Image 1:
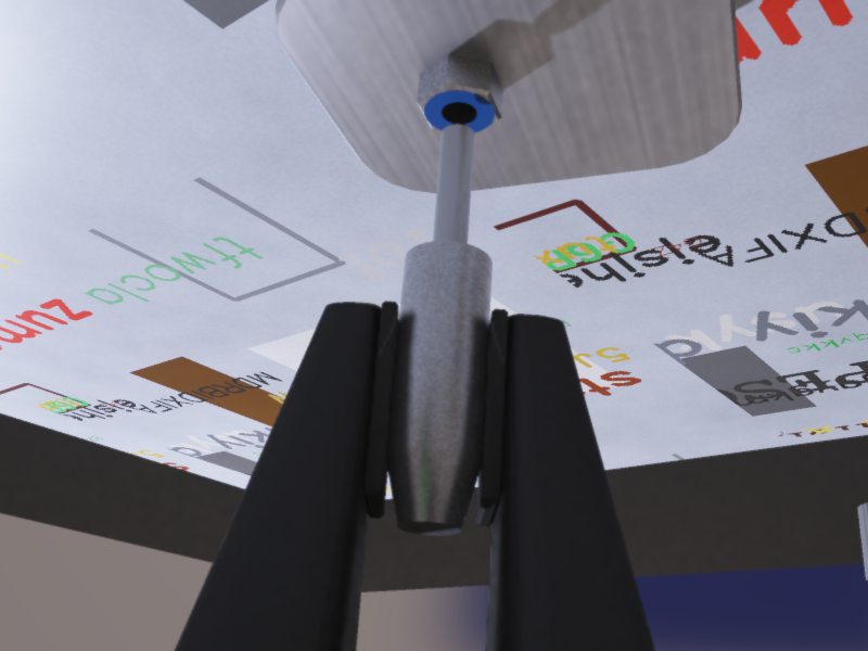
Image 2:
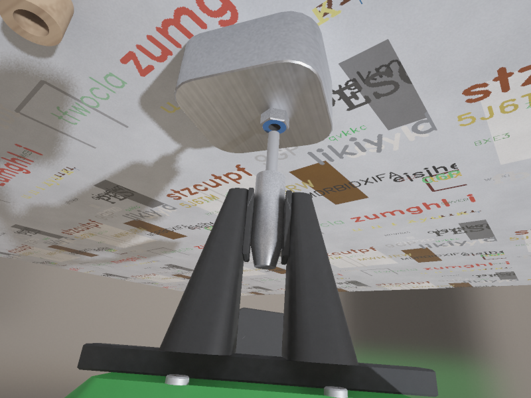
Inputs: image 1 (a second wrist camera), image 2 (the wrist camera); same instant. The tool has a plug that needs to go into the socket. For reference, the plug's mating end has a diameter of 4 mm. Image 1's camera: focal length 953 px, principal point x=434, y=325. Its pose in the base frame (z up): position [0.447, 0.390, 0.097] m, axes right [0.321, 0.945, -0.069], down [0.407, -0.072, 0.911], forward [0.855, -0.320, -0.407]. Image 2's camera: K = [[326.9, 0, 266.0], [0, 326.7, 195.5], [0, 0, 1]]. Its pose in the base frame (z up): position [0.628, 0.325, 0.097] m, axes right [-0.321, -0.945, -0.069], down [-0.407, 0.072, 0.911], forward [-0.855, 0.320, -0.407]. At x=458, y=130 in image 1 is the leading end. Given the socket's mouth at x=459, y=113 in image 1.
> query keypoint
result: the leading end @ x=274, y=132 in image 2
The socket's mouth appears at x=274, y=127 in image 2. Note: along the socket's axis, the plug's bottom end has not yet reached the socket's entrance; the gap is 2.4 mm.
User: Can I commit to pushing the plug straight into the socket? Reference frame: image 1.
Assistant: Yes. It's lined up and straight, so guide it straight in.
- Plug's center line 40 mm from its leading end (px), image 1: x=434, y=450
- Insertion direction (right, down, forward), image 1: [0.07, -0.91, 0.41]
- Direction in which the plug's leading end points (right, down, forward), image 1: [0.07, -0.91, 0.41]
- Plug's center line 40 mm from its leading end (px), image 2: x=266, y=240
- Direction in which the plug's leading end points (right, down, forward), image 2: [0.07, -0.91, 0.41]
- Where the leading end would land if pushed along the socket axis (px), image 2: x=274, y=127
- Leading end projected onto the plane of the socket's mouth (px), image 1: x=459, y=113
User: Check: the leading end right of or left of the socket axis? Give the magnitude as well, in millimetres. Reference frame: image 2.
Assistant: 0.0 mm
